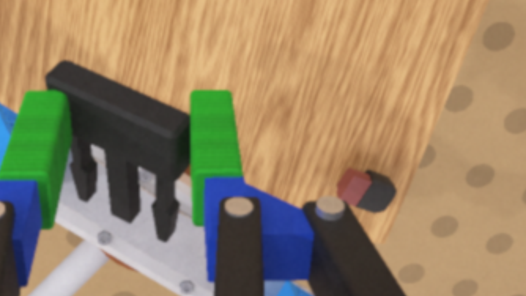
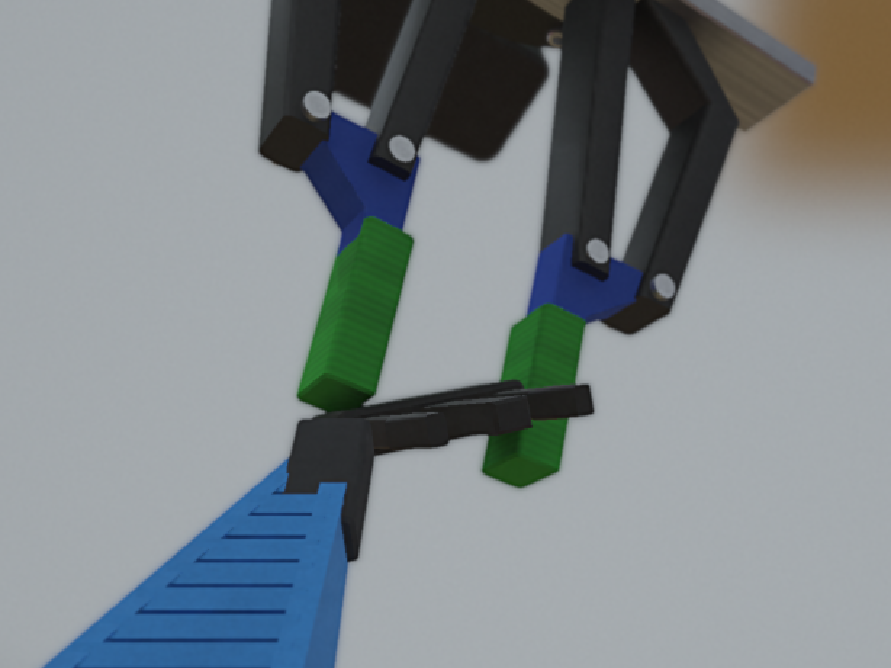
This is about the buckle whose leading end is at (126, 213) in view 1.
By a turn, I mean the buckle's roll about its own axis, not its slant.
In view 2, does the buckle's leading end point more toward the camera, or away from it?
Toward

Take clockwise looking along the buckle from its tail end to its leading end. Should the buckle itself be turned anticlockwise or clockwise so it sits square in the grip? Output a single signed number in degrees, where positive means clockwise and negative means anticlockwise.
-32

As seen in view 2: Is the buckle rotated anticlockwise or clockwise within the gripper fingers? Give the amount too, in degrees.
Anticlockwise, 32°
